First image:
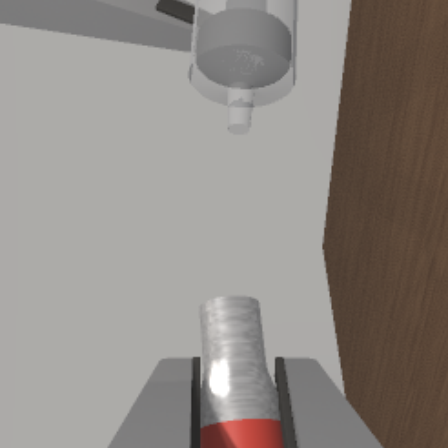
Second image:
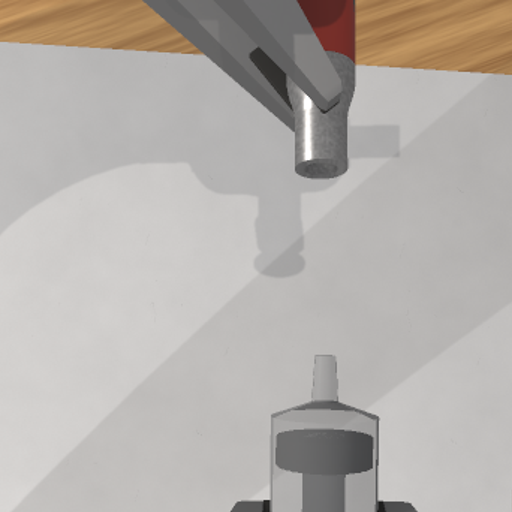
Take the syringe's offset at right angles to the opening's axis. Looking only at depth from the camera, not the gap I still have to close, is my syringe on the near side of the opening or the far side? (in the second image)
It's on the far side.
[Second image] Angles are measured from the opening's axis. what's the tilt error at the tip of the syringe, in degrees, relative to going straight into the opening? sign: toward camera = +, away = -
+8.6°
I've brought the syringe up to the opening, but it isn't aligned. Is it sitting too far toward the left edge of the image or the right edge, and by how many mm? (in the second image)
The right edge, 1 mm
